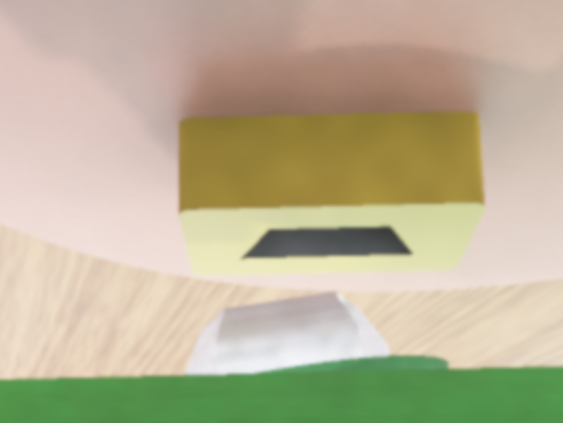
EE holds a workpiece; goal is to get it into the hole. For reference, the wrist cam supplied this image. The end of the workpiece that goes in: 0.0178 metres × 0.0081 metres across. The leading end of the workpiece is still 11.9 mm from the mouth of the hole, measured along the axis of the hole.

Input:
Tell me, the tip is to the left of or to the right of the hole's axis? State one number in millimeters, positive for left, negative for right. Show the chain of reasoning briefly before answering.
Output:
Tip at (279, 310), hole at (328, 242)
Gap along the axis ≈ 11.9 mm
Pushed straight in, it lands at (276, 175)
Its miss has a component of 49.7 px left
Scale that way ≈ 10.84 px/mm
Offset = 49.7 / 10.84 = 4.6 mm
=> 4.6

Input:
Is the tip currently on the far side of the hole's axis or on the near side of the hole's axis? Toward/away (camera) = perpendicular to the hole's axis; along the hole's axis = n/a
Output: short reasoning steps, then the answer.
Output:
Tip at (279, 310), hole at (328, 242)
Gap along the axis ≈ 11.9 mm
Pushed straight in, it lands at (276, 175)
Its miss has a component of 68.6 px to the near side
Scale that way ≈ 4.13 px/mm
Offset = 68.6 / 4.13 = 16.6 mm
=> Near side

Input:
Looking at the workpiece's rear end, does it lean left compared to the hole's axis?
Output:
No

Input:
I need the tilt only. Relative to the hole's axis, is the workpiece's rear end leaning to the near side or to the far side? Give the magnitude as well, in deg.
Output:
Far side, 1 deg

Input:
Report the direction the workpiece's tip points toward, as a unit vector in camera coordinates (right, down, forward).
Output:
[-0.16, -0.97, 0.17]
